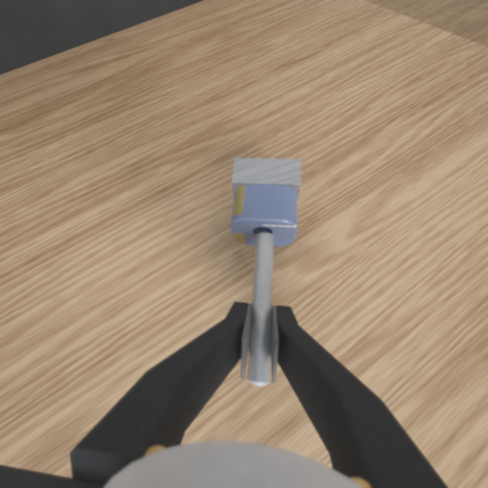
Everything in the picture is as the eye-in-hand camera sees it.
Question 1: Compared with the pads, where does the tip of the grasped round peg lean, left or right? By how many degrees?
1 degree left
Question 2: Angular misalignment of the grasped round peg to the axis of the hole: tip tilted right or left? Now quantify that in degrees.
1 degree left
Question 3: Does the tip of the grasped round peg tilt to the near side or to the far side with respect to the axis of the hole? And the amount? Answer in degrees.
0 degrees
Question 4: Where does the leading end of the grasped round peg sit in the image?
(264, 234)
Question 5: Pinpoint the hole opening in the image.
(262, 231)
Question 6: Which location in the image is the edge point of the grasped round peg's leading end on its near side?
(265, 231)
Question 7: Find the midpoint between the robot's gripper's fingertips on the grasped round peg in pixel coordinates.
(261, 320)
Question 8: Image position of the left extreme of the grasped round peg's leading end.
(258, 234)
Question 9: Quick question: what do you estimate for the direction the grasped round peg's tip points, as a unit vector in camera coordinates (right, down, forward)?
[0.08, -0.90, 0.43]
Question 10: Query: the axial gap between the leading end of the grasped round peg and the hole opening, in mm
2.6
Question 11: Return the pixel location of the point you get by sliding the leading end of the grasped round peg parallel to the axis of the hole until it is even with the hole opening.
(265, 231)
